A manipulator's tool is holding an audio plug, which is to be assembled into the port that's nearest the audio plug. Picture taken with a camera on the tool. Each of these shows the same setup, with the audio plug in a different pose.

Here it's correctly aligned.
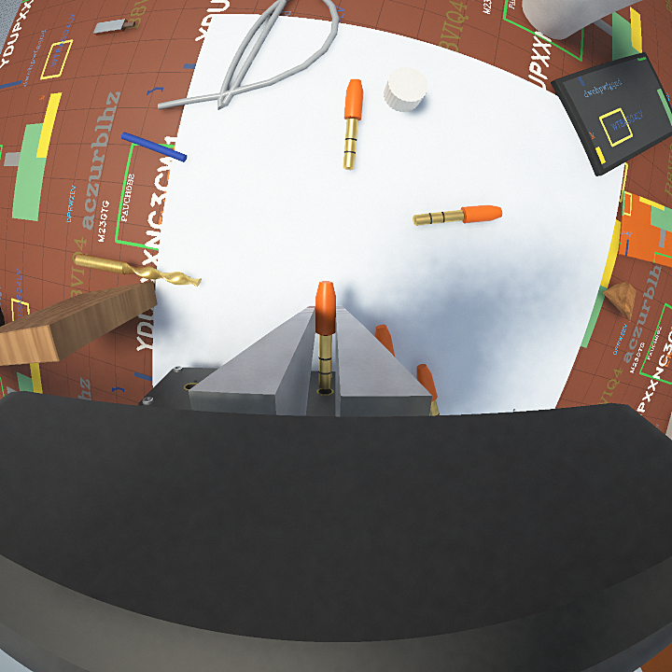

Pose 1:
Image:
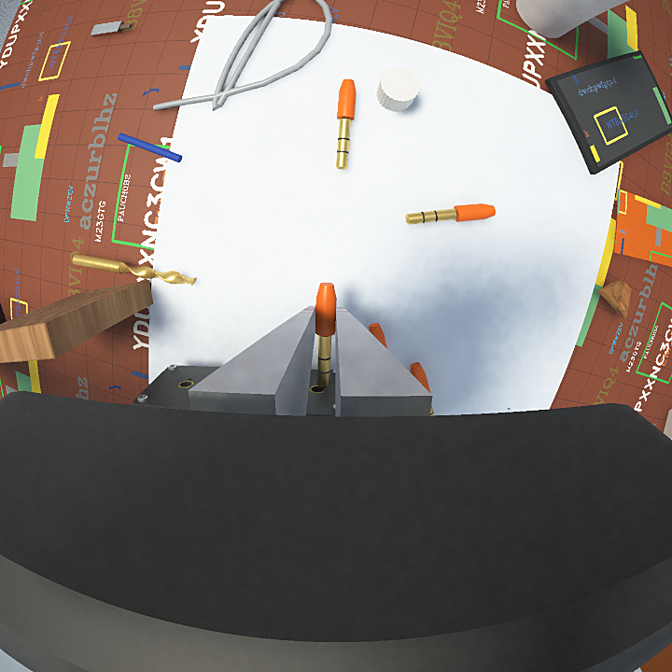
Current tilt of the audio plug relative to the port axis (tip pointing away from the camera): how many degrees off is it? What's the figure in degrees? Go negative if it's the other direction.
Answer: 5

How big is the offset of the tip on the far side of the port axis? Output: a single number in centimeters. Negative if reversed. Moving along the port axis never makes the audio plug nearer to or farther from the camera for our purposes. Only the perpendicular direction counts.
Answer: 0.2

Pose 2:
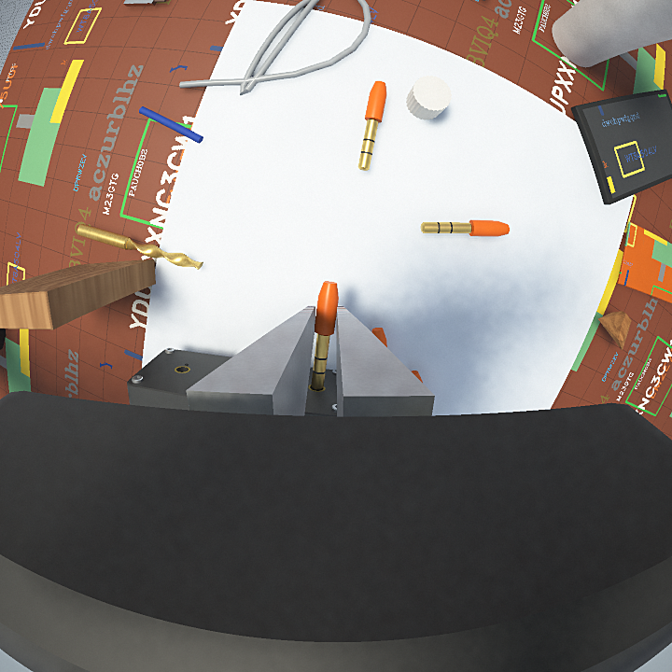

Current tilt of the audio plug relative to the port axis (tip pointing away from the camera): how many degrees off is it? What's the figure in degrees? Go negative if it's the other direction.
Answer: 0

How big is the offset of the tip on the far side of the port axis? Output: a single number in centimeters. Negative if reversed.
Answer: 0.0

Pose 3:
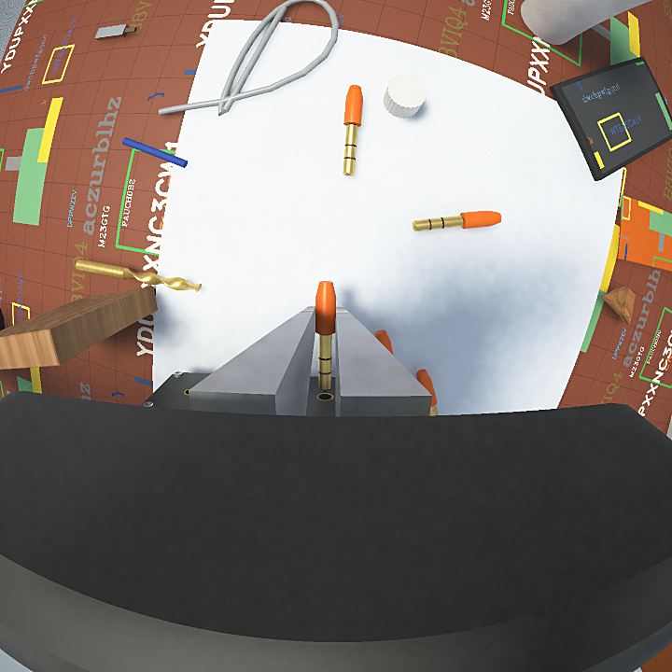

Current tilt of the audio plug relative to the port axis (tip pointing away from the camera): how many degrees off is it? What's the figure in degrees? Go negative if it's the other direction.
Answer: 0

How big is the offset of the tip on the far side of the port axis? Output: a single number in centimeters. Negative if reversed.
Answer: 0.0

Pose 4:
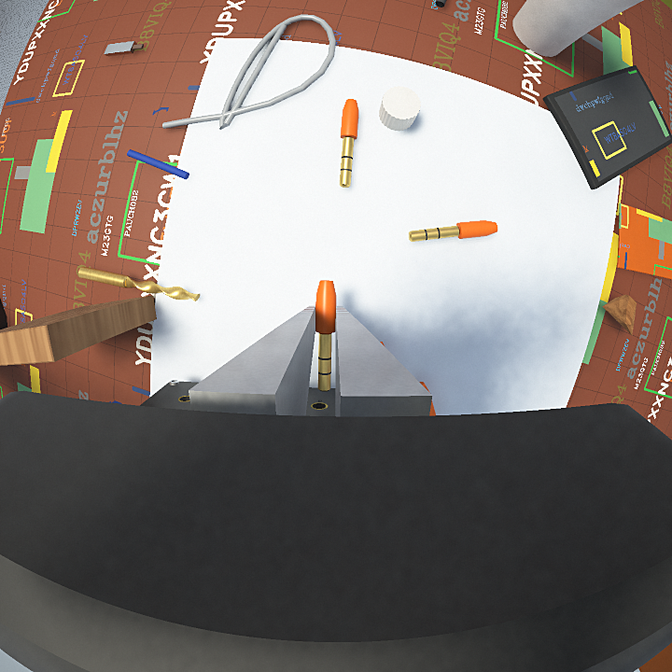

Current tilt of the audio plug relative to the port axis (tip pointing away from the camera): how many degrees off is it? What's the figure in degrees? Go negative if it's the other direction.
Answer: 0

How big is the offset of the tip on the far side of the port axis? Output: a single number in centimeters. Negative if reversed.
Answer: 0.1

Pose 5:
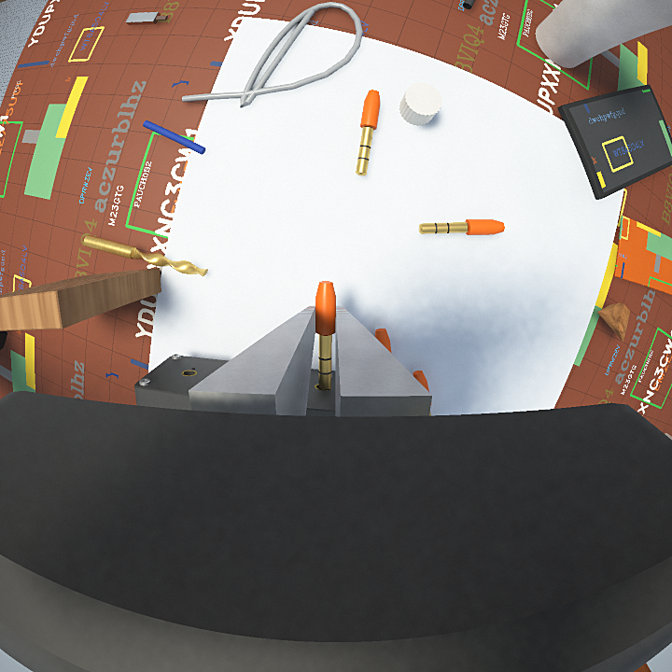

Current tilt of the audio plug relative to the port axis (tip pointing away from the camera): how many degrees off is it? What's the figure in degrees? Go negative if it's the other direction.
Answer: 3

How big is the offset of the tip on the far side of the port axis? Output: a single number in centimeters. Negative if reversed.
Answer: -0.2

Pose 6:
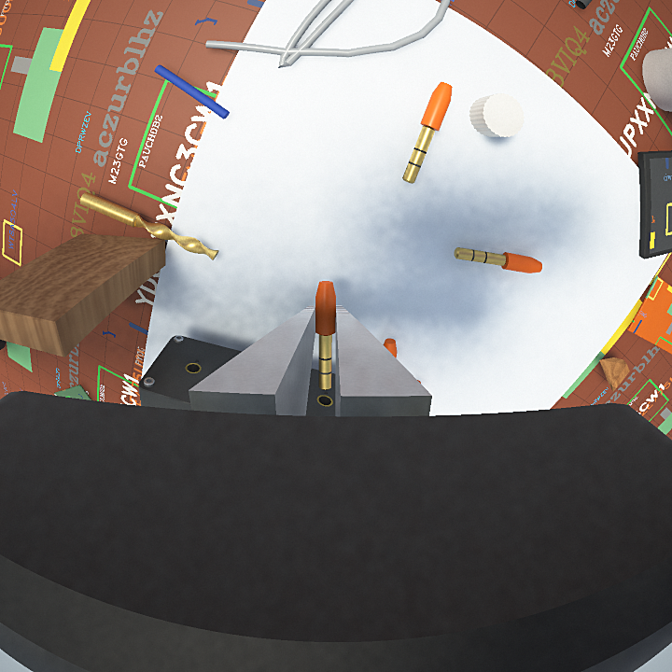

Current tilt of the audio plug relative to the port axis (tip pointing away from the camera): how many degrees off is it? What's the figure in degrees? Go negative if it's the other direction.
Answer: -11

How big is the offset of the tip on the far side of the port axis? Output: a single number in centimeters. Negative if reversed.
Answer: -0.2
